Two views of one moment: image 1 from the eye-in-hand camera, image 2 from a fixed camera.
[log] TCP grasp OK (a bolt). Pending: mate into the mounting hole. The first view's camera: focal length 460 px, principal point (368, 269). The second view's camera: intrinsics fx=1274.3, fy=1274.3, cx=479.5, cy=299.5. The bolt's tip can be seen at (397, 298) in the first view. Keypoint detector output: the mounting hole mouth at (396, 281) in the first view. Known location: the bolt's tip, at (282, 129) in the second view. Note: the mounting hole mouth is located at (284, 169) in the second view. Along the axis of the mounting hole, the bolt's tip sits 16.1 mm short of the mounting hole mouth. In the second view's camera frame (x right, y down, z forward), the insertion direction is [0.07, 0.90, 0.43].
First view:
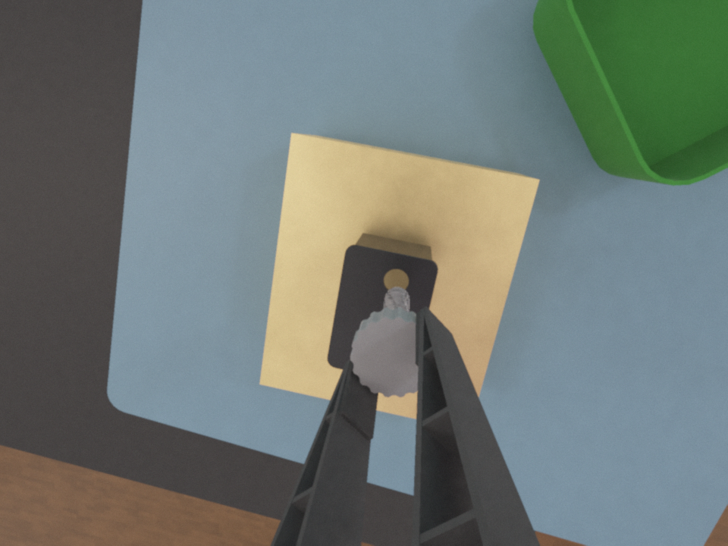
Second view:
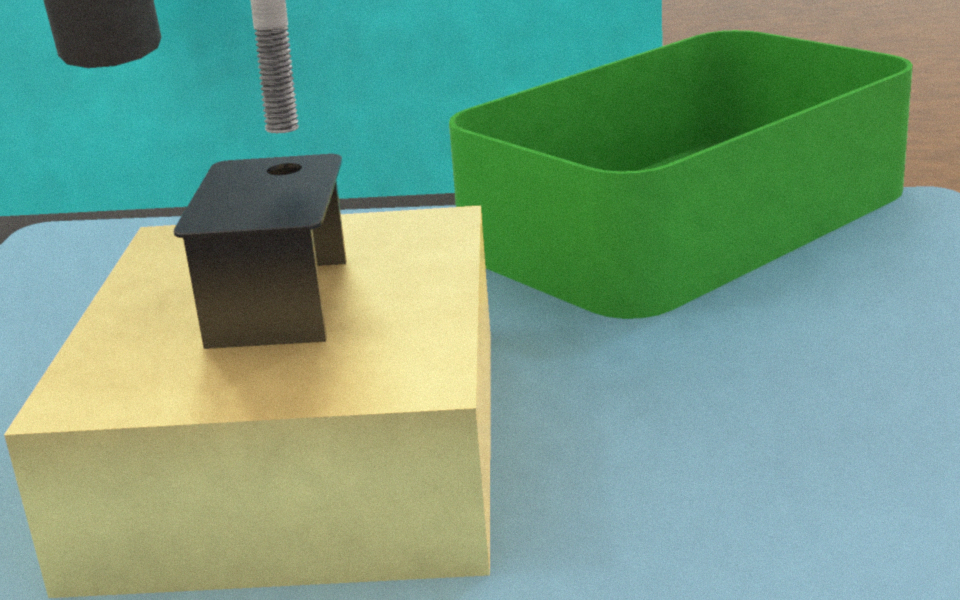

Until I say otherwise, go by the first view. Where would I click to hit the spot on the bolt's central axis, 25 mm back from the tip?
(396, 314)
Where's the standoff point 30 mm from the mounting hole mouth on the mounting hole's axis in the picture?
(392, 299)
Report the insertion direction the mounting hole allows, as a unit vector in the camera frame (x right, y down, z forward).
[0.11, -0.26, 0.96]
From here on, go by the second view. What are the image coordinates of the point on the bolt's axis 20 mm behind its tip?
(276, 73)
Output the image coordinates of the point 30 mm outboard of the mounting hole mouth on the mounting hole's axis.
(272, 88)
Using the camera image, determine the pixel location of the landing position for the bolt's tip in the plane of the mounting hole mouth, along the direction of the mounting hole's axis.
(288, 172)
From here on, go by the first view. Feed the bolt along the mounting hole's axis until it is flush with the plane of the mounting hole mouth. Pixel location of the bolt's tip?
(398, 288)
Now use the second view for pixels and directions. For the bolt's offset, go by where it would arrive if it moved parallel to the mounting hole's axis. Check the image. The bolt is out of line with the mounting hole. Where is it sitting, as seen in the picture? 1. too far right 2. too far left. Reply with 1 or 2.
1
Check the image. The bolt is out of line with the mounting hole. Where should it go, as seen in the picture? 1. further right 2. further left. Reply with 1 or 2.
2
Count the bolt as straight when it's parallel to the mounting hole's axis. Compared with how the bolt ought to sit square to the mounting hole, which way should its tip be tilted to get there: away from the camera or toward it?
Away from the camera
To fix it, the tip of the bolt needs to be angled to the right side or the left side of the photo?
It needs to be angled to the right side.
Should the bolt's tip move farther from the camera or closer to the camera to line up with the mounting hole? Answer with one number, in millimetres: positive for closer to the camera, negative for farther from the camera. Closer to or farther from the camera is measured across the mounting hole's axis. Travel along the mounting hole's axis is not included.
-3.9
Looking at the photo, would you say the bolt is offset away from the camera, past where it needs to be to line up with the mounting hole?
No
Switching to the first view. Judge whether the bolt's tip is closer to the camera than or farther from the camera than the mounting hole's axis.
Farther
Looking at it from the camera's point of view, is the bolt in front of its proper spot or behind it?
behind
